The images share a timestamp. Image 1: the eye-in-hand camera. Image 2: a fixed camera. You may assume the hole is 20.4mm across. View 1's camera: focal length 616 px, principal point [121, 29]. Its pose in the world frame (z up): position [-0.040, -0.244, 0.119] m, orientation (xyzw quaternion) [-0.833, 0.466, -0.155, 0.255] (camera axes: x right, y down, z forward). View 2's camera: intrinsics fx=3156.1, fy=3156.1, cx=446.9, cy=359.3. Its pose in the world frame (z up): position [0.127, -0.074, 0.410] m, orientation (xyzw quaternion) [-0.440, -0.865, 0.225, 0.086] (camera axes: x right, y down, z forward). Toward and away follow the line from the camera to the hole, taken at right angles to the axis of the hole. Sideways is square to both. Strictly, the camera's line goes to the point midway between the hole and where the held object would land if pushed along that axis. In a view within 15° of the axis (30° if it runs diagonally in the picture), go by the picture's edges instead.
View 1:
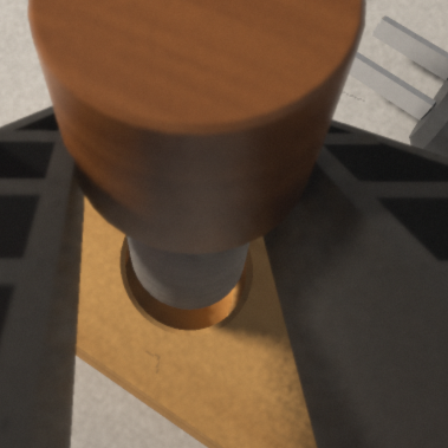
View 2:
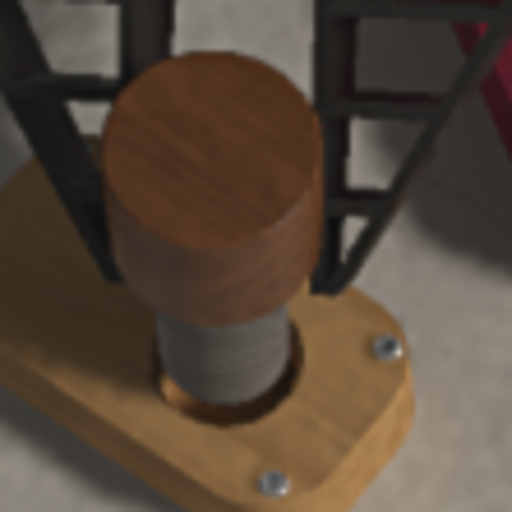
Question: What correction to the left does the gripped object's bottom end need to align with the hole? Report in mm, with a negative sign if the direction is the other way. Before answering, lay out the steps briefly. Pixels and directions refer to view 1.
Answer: Tip at [187, 249], hole at [186, 262]
Gap along the axis ≈ 5.7 mm
Pushed straight in, it lands at [183, 258]
Its miss has a component of 3.9 px to the left
Scale that way ≈ 6.14 px/mm
Offset = 3.9 / 6.14 = 0.6 mm
Answer: -0.6

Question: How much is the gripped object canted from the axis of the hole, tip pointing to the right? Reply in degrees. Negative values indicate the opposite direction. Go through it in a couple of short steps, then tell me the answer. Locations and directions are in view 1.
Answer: Tip at [187, 249]
50 mm back along its center line: [190, 69]
If it were straight, that would be at [244, 102]
The difference has a component of 62.8 px to the left
At about 10.6 px/mm, that's 62.8 / 10.6 = 5.9 mm
Its tail end leans asin(5.9 / 50) = 7° that way, so its tip points to the right
Answer: 7

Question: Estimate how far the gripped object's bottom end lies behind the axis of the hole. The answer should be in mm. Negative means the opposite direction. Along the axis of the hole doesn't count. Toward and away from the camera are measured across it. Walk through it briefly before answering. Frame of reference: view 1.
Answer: View 1: tip at [187, 249], hole at [186, 262]
View 2: tip at [224, 344], hole at [226, 358]
Let g be the gap along the axis, d the offset away from view 1's camera, and s the offset to the right in view 1
s ≈ -0.6 mm
In view 1 it looks 1.9 mm out along the axis: 0.27 g + 0.96 d + 0.01 s = 1.9
In view 2 it looks 2.0 mm out along the axis: 0.48 g - 0.63 d + 0.62 s = 2.0
Solving: g = 5.5 mm, d = 0.4 mm
Answer: 0.4

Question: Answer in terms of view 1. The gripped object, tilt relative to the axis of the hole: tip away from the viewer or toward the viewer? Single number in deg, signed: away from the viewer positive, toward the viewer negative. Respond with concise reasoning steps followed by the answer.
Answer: If it were straight, the gripped object would be seen about 17° from end-on
It's seen about 19° from end-on
Its tail end leans 19 - 17 = 2° away from the viewer, so its tip points toward the viewer
Answer: -2
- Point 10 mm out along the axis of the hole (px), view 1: [193, 245]
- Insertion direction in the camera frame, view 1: [-0.02, 0.57, 0.82]
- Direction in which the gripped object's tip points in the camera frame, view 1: [0.08, 0.63, 0.77]
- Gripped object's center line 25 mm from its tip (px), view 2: [219, 271]
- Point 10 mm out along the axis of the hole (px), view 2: [218, 325]
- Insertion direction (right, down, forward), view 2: [0.05, 0.46, 0.88]
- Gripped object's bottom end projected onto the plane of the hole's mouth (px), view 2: [228, 363]

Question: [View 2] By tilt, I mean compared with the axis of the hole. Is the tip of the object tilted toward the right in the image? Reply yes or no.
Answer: no

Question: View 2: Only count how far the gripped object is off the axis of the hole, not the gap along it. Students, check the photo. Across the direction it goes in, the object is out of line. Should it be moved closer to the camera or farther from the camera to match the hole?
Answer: Farther

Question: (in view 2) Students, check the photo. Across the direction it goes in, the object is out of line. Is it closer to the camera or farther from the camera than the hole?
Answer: Closer
